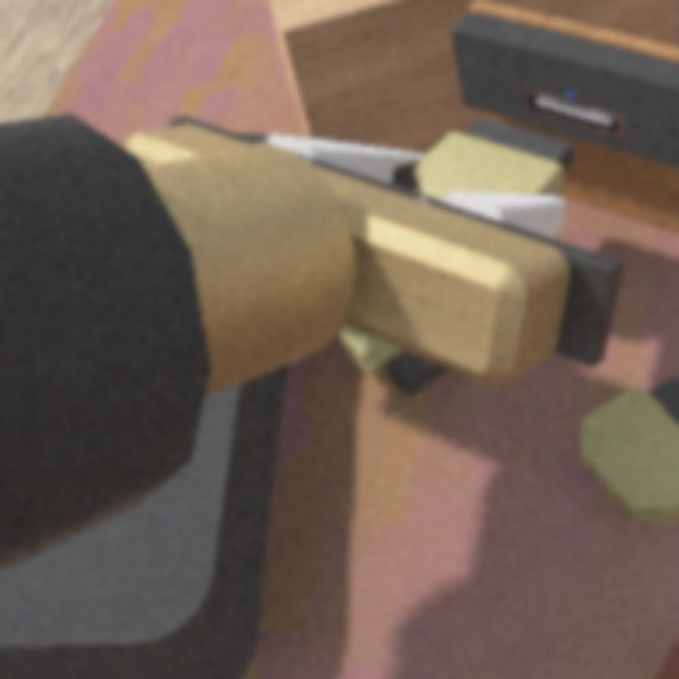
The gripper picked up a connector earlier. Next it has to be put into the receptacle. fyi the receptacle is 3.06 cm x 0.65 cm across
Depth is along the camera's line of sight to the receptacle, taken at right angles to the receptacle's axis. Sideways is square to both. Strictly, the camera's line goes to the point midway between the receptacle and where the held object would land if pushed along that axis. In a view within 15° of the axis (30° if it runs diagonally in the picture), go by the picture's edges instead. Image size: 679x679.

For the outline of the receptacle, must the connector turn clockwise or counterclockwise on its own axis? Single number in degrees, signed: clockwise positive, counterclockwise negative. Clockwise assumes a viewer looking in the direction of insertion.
0
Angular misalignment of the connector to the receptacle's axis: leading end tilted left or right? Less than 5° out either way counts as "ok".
ok
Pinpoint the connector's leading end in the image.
[526, 138]
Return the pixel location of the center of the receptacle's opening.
[572, 113]
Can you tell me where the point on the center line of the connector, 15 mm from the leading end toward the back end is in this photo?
[497, 169]
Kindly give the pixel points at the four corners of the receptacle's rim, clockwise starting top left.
[525, 91], [619, 117], [620, 135], [528, 109]
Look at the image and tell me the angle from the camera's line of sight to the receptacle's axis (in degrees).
47
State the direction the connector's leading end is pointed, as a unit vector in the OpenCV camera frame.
[0.47, -0.66, 0.58]
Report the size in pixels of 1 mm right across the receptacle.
3.5
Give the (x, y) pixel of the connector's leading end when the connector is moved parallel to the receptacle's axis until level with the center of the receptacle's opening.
[556, 106]
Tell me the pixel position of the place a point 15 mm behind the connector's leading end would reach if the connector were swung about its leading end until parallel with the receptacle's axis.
[497, 169]
